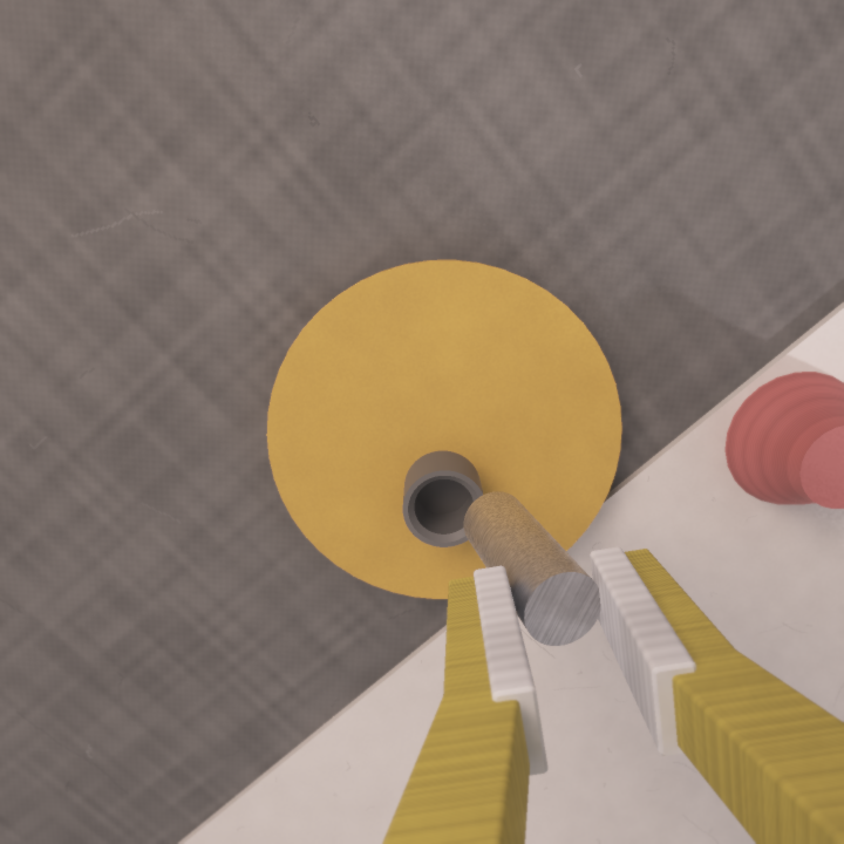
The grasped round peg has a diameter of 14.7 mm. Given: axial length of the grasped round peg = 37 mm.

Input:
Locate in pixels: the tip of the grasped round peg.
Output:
(494, 521)
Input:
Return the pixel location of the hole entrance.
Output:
(444, 509)
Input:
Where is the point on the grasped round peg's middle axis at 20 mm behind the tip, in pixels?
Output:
(526, 562)
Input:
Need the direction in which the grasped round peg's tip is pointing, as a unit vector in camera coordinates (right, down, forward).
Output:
[-0.22, -0.27, 0.94]
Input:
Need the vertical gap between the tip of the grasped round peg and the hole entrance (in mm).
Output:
11.8 mm
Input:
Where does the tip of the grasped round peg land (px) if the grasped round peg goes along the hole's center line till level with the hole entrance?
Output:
(489, 500)
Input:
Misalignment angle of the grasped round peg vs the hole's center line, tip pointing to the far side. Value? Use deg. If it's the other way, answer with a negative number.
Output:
-2
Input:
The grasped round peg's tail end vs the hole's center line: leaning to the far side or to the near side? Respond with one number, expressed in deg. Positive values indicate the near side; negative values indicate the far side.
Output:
-2
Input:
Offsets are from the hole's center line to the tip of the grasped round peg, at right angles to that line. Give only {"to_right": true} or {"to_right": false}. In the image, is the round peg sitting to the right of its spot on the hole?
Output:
{"to_right": true}
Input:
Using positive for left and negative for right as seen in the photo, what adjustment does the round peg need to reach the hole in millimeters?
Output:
+11.3 mm
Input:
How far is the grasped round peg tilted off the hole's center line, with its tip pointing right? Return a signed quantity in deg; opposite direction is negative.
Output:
-13
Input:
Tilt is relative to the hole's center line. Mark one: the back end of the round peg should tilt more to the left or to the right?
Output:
left
